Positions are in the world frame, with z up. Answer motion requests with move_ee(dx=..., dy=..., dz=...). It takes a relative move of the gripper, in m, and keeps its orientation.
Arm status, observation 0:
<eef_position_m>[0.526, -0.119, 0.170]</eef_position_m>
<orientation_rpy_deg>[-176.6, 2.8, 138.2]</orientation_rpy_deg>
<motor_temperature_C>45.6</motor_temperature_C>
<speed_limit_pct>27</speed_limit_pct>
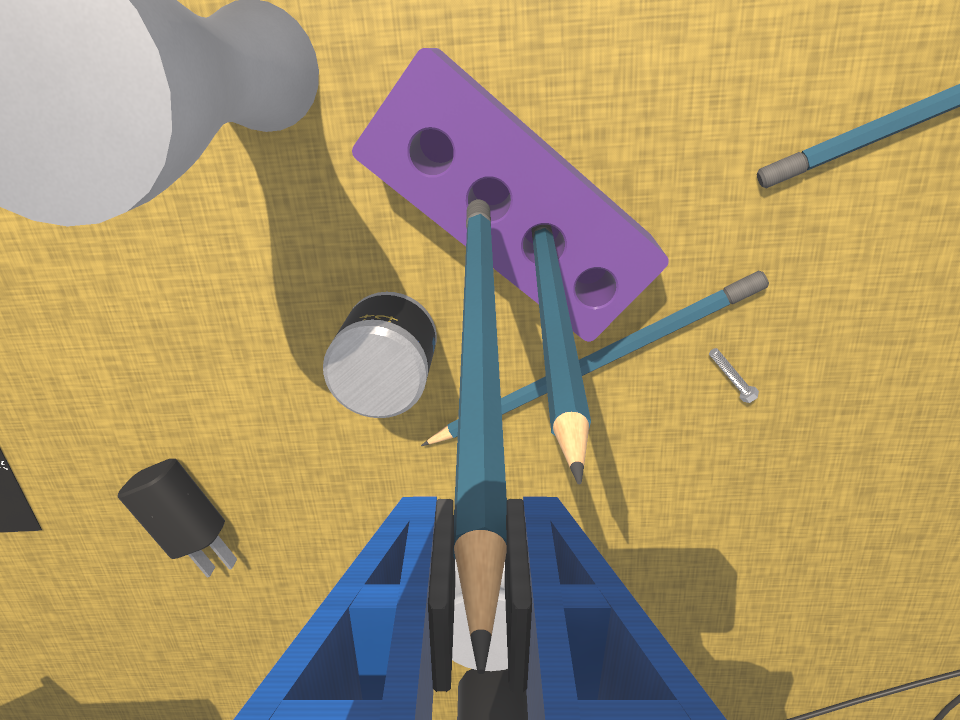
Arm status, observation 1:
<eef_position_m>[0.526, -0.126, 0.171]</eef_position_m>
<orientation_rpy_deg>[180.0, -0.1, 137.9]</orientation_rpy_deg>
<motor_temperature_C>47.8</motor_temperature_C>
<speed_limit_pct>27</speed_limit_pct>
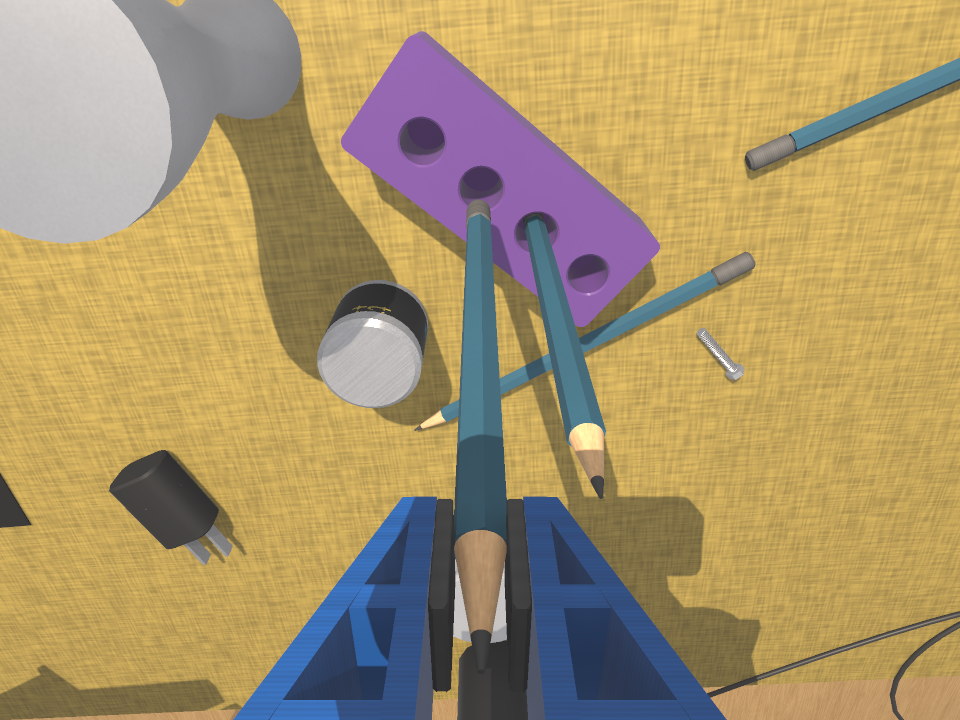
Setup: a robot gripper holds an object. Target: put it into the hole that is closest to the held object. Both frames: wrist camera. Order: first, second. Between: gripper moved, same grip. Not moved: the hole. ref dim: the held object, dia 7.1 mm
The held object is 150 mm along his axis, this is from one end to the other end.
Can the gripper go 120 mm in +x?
move_ee(dx=0.120, dy=0.000, dz=0.000)
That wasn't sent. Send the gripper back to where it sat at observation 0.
move_ee(dx=0.000, dy=0.007, dz=-0.001)
